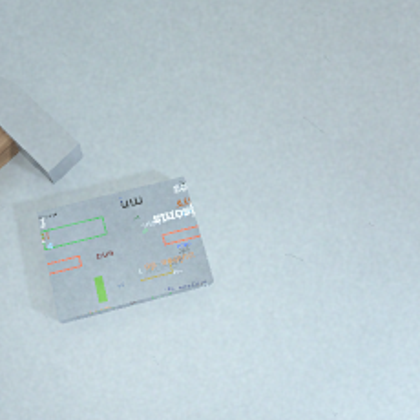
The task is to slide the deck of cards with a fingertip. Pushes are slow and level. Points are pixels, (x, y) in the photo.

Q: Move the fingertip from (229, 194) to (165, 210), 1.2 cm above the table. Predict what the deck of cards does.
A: It slides, and turns counterclockwise by about 5° (seen from above).
